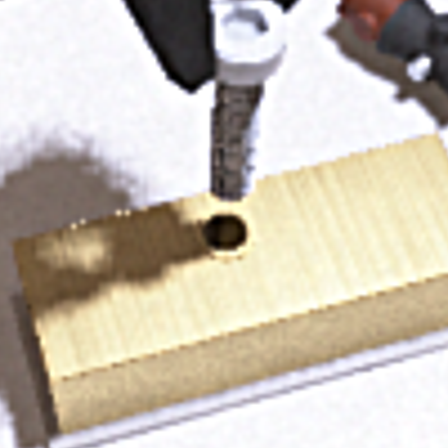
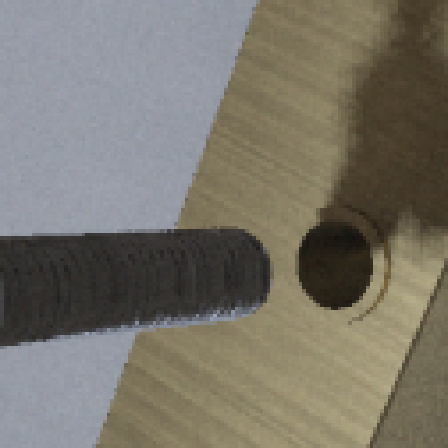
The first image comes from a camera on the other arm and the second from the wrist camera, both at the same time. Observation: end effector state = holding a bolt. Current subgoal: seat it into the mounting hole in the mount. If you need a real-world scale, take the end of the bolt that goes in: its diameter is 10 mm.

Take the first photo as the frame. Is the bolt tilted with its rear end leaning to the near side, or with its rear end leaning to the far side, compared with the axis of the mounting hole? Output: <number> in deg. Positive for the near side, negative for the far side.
0

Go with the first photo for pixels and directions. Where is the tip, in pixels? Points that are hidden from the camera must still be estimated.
(230, 184)

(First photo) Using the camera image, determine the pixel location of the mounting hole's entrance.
(225, 231)

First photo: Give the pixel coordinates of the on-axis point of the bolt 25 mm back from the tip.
(236, 113)

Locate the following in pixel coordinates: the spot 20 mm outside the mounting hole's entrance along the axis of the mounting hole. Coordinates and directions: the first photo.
(230, 184)

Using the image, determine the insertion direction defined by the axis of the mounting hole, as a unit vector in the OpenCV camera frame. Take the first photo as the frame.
[0.02, 0.44, 0.90]

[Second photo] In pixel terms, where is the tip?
(237, 273)

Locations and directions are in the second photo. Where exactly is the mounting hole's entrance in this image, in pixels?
(334, 264)

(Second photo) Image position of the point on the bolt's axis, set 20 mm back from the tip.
(116, 282)

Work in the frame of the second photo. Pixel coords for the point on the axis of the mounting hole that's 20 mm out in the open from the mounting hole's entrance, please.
(234, 272)

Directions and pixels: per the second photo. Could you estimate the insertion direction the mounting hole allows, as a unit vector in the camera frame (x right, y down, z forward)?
[0.54, -0.06, 0.84]

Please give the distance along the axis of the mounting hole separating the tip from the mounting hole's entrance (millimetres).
19.7

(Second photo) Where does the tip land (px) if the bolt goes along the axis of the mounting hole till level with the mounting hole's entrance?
(335, 265)

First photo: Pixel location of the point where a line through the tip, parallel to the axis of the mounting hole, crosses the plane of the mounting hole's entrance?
(225, 231)
